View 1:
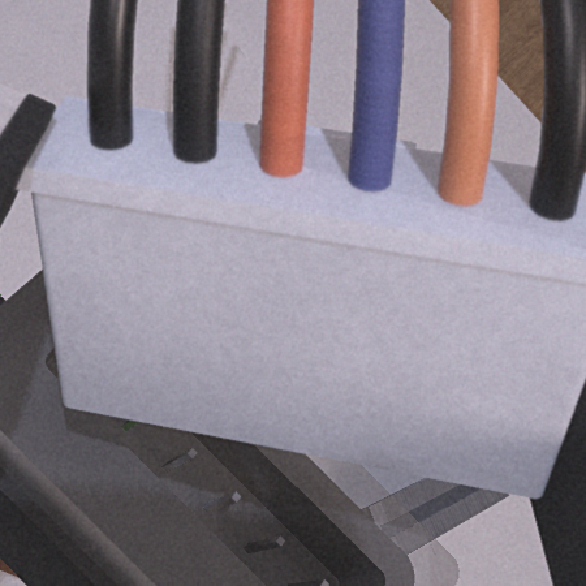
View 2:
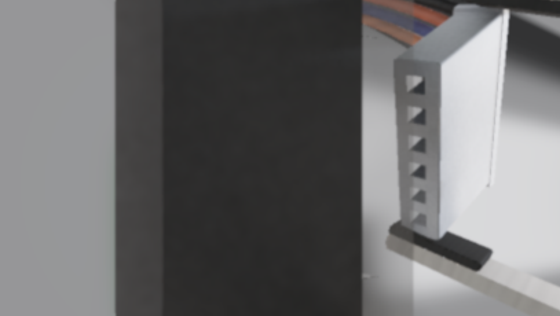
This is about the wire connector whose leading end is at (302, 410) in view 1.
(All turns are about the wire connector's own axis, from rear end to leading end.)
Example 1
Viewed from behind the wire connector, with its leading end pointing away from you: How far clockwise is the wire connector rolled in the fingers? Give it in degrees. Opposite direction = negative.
8

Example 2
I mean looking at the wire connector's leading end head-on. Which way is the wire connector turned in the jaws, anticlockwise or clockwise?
Anticlockwise

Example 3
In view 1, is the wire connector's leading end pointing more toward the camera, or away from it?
Away

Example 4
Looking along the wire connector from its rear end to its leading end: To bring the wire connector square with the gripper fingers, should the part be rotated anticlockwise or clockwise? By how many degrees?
Anticlockwise, 8 degrees

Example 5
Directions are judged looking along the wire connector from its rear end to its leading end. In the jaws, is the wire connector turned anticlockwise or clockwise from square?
Clockwise
